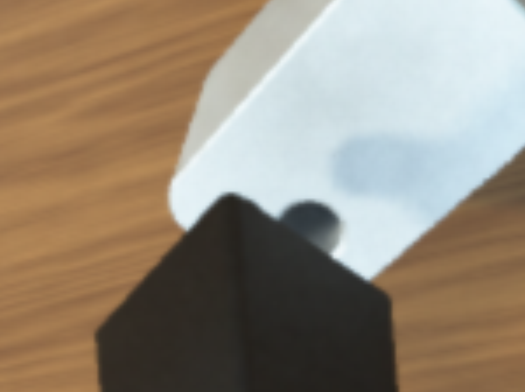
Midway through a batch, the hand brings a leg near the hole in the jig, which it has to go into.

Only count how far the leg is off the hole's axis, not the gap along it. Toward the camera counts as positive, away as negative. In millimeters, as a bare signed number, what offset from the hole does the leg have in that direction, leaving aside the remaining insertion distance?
10
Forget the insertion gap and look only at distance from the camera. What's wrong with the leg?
Too close to the camera.
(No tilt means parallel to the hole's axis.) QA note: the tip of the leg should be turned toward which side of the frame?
Right
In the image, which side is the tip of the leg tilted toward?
Left
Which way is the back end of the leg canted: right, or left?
It's canted right.
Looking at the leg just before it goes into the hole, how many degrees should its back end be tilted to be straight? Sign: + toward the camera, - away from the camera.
+5°
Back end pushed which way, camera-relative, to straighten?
Toward the camera.
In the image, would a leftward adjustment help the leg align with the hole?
No
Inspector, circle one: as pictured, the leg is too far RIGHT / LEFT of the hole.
Left
